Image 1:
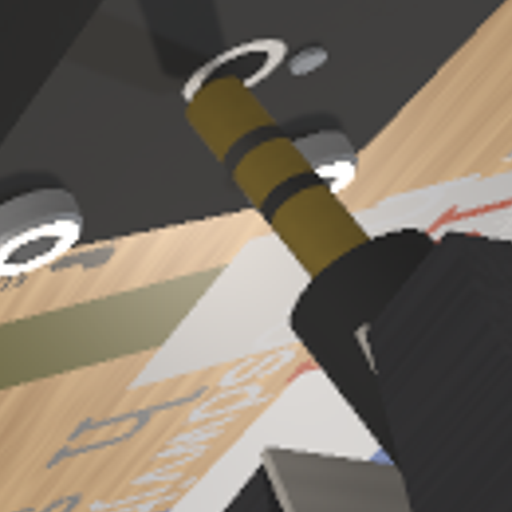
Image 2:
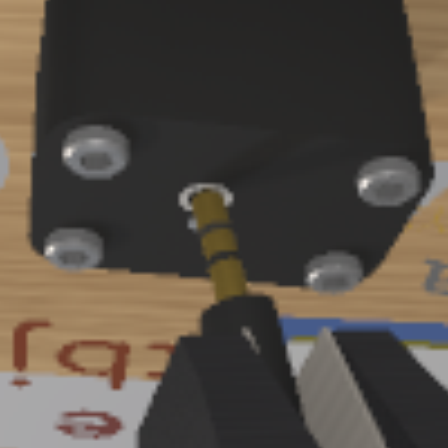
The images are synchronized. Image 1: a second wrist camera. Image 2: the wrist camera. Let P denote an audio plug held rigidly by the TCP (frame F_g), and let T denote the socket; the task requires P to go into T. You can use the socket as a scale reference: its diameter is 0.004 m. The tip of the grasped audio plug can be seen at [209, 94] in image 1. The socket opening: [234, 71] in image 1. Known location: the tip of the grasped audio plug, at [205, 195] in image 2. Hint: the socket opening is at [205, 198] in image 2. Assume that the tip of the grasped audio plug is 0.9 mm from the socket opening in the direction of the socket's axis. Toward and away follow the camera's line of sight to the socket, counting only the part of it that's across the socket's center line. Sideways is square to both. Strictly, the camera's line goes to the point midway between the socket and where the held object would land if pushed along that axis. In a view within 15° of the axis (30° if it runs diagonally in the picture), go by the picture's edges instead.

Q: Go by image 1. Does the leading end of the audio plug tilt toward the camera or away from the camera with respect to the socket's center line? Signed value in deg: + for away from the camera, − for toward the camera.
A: 9

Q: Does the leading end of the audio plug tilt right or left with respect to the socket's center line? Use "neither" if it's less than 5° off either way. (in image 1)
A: Left

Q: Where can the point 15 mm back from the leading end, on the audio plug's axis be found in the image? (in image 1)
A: [373, 299]

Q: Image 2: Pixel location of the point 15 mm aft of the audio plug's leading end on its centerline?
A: [239, 321]

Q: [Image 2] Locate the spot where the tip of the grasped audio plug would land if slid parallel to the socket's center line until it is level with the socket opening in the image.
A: [205, 188]

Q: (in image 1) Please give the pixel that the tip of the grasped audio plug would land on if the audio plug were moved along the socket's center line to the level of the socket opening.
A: [202, 80]

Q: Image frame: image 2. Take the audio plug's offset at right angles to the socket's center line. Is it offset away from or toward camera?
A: Toward
